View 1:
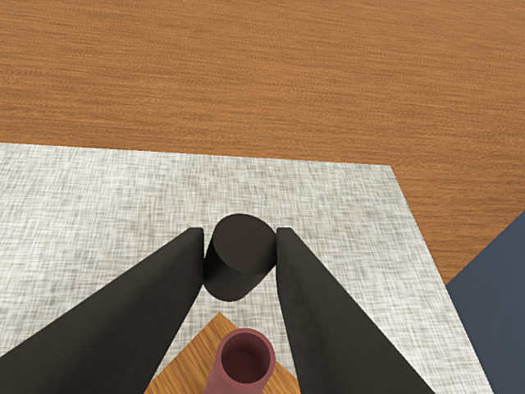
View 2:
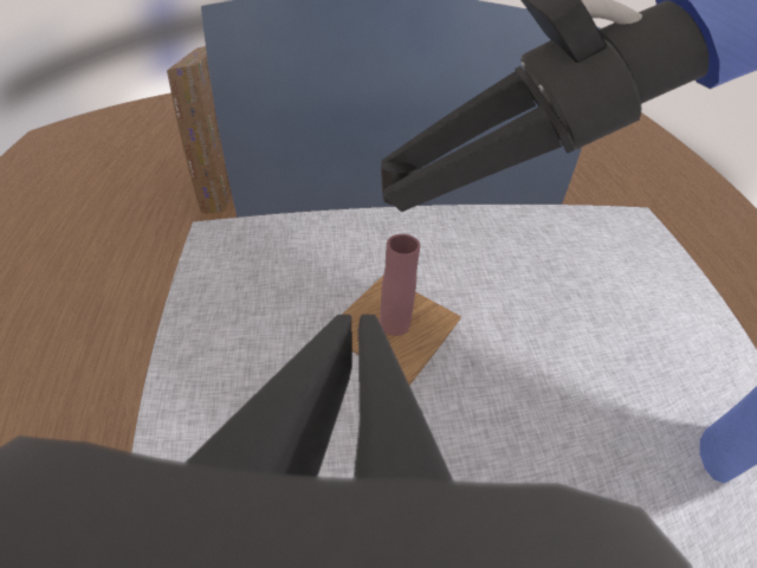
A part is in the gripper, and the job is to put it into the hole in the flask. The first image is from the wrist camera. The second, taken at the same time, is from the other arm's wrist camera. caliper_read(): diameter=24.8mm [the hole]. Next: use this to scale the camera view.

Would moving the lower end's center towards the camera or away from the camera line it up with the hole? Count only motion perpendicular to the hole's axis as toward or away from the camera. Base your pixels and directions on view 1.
Towards

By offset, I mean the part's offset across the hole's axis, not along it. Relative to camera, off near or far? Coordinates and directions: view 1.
Far

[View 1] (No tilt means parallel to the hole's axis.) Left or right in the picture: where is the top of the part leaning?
Right
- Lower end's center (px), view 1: [226, 277]
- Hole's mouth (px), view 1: [246, 357]
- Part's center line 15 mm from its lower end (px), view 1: [238, 258]
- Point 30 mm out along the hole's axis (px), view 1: [255, 332]
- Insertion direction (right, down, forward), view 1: [-0.17, 0.66, 0.73]
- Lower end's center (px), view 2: [396, 199]
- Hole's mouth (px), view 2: [403, 244]
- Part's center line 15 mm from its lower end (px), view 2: [397, 181]
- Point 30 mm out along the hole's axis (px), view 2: [406, 216]
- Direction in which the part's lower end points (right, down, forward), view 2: [-0.03, 0.82, 0.58]
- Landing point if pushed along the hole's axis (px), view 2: [392, 256]
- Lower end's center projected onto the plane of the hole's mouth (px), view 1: [215, 333]

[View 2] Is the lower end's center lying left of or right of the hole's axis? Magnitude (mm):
8.4 mm left

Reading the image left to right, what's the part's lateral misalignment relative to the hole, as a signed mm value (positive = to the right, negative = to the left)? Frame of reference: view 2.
-8.4 mm

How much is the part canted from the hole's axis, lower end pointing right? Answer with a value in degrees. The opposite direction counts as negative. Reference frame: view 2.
+1.3
